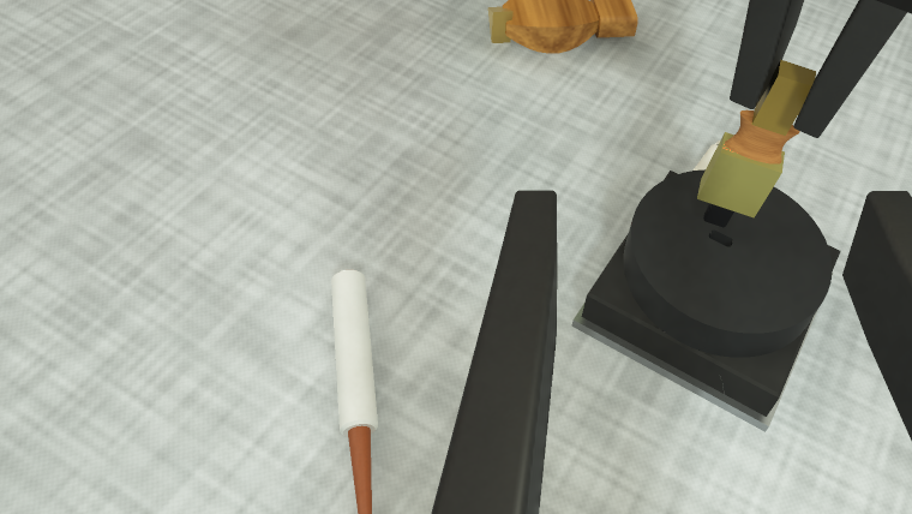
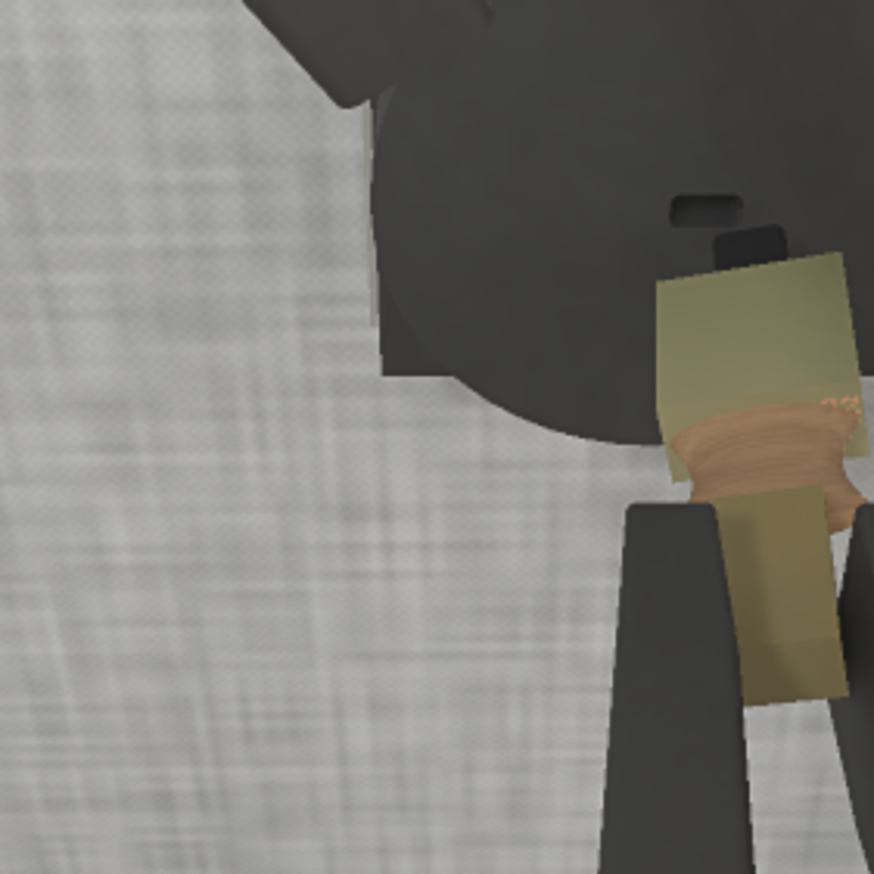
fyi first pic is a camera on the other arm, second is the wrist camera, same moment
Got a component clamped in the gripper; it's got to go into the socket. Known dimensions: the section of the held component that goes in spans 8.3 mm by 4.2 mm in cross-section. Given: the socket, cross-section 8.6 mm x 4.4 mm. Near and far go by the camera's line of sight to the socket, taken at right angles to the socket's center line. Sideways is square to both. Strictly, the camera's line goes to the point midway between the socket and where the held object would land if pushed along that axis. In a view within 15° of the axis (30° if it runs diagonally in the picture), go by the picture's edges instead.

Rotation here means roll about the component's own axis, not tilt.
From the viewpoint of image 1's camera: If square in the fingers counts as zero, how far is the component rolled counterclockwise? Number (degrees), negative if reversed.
14
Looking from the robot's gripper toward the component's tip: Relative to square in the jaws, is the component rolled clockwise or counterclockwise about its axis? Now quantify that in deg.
Counterclockwise, 14°
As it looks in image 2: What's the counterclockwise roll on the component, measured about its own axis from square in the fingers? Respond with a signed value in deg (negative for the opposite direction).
14
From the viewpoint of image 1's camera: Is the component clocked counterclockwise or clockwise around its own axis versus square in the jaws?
Counterclockwise
